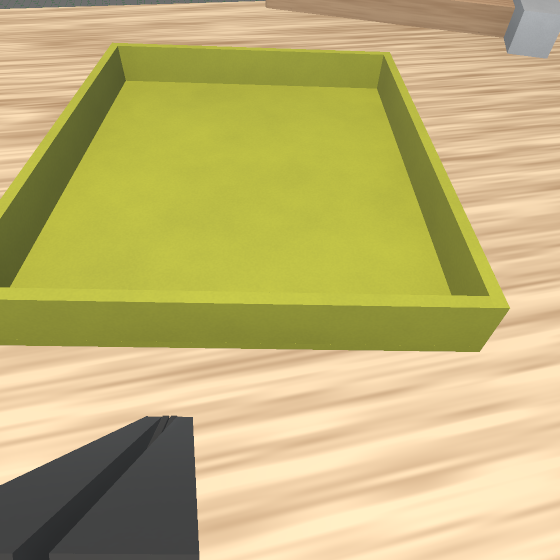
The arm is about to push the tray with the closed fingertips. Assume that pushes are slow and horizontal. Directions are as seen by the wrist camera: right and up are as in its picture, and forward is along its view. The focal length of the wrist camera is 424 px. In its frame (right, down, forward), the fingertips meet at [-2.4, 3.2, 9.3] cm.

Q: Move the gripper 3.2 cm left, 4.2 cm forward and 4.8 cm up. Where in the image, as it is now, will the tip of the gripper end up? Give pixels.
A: [104, 227]

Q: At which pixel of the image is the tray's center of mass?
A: [244, 164]

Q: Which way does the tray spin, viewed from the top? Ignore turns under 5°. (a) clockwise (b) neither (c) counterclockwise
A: a

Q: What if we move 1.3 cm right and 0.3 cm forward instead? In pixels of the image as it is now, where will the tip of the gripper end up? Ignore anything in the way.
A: [230, 419]
